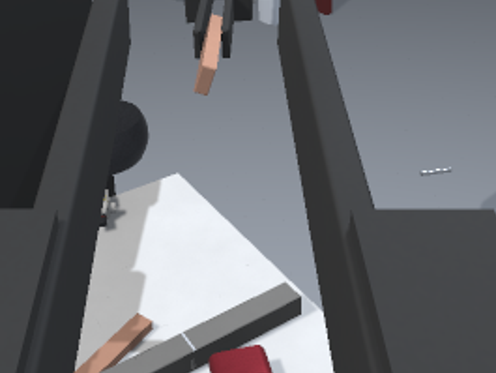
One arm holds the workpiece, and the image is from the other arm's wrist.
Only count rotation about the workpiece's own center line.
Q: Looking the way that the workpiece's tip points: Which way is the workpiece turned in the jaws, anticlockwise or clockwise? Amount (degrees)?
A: 20° anticlockwise
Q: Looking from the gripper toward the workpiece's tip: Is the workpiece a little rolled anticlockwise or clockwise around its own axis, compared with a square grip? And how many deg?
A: 20° anticlockwise
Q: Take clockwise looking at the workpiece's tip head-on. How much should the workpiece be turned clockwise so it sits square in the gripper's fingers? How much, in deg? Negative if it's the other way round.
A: -20
